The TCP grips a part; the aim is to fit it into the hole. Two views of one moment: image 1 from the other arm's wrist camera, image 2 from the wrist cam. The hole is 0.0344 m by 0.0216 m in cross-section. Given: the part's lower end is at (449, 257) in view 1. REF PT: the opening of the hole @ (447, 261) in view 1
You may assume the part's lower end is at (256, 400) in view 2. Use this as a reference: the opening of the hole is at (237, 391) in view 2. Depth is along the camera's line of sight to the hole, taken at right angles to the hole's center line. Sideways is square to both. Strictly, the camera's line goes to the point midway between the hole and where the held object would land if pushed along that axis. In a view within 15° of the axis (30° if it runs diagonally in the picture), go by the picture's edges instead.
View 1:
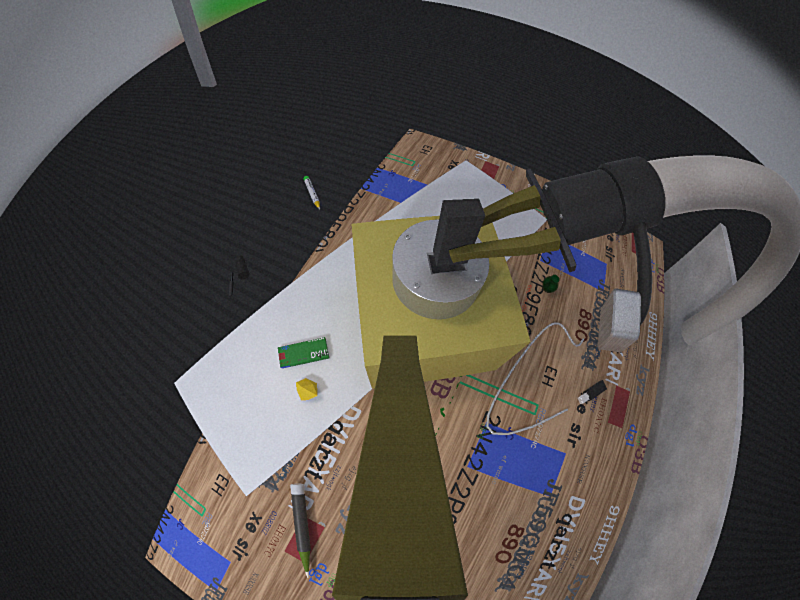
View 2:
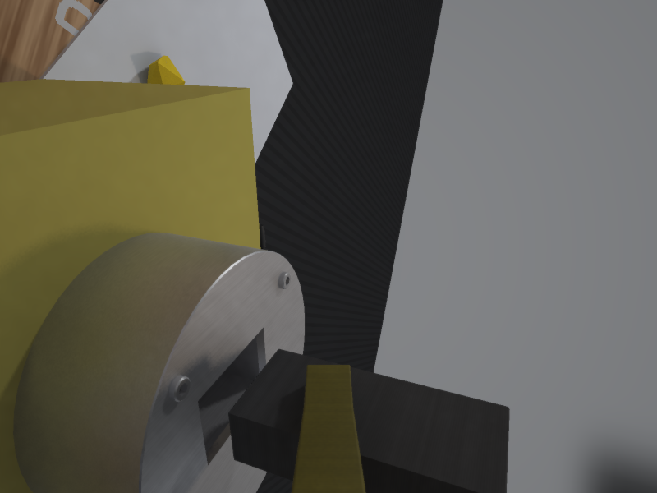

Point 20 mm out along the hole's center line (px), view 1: (450, 250)
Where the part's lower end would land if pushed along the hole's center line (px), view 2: (235, 394)
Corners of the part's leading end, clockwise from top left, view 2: (277, 350), (279, 390), (233, 457), (228, 412)

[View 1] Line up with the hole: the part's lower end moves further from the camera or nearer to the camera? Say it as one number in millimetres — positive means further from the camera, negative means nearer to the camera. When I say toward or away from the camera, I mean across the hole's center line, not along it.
-0.6

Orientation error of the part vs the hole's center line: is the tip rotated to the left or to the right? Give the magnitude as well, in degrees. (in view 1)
0°
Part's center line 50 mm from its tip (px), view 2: (411, 446)

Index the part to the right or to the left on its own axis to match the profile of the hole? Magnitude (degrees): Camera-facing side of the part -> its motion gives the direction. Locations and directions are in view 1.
0°

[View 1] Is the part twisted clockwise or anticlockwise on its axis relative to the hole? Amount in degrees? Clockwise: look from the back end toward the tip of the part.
0°
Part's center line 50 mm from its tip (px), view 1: (458, 225)
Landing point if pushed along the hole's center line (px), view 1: (448, 261)
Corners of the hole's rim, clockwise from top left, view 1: (428, 254), (461, 251), (466, 269), (432, 272)
